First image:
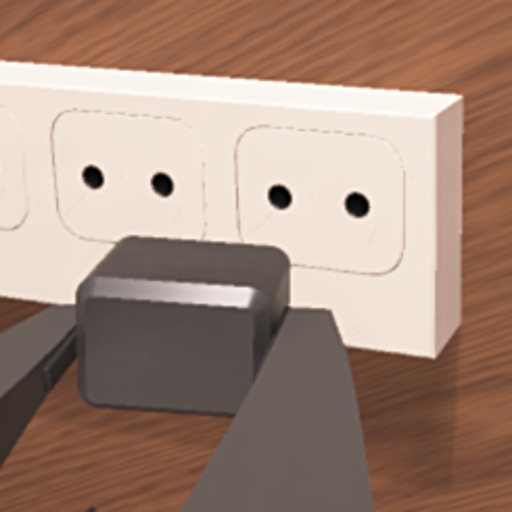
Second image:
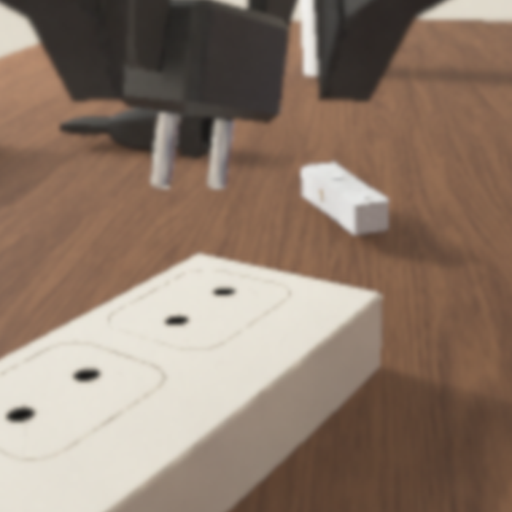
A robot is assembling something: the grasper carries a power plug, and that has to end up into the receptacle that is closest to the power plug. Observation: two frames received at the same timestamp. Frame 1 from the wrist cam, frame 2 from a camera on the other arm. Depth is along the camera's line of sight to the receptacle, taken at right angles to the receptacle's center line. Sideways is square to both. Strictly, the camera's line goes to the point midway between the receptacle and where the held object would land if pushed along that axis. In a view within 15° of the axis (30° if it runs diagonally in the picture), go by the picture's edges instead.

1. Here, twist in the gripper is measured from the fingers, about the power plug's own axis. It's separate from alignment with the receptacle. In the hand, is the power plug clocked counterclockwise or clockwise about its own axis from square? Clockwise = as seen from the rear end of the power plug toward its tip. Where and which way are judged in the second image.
clockwise
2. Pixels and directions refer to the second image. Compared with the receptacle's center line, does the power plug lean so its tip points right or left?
left
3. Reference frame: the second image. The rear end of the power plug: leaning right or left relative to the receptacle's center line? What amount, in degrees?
right, 11°
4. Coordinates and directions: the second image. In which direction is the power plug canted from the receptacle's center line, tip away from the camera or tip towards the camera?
towards
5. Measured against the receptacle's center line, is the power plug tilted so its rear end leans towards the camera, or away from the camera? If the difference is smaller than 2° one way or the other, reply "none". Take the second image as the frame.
away
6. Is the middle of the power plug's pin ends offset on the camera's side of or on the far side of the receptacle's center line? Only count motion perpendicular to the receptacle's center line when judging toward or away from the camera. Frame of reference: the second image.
camera's side
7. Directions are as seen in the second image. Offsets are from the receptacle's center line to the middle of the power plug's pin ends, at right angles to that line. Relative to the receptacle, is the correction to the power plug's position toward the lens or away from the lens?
Away from the lens
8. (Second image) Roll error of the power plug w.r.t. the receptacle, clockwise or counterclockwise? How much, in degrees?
clockwise, 4°
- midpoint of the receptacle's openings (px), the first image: (318, 201)
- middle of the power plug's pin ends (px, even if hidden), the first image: (225, 263)
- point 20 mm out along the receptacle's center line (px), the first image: (278, 228)
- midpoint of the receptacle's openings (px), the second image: (201, 305)
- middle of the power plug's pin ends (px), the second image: (189, 187)
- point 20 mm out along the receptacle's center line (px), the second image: (195, 228)
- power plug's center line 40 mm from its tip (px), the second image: (211, 9)
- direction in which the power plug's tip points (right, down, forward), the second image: [-0.12, 0.99, 0.12]
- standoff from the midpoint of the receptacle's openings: 32.3 mm
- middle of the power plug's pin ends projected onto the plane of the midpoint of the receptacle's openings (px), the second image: (199, 318)
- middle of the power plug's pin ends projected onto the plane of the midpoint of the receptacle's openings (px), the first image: (294, 215)
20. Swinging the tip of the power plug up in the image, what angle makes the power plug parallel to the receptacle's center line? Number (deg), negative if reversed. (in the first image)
-10
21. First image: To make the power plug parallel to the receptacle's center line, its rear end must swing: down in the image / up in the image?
up
